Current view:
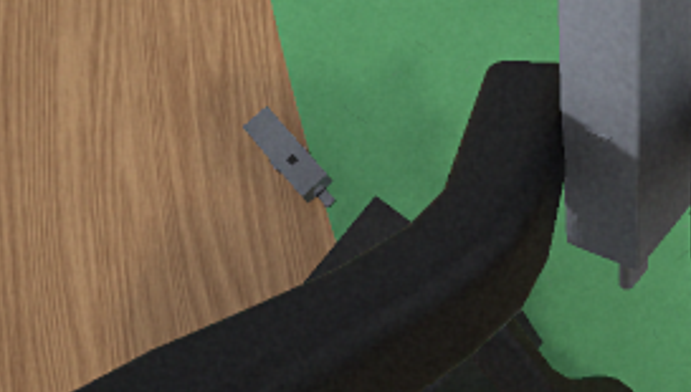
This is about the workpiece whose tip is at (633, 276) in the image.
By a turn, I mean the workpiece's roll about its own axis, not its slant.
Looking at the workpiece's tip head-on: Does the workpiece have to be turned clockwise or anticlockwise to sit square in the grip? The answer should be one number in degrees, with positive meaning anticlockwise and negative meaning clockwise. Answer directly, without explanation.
-24.8

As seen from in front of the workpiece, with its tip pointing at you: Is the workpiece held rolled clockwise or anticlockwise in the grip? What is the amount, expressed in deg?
anticlockwise, 24.8 degrees

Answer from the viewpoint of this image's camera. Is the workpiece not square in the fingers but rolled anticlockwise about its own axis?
no

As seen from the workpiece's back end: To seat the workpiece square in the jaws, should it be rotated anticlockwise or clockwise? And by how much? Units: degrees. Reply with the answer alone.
anticlockwise, 24.8 degrees
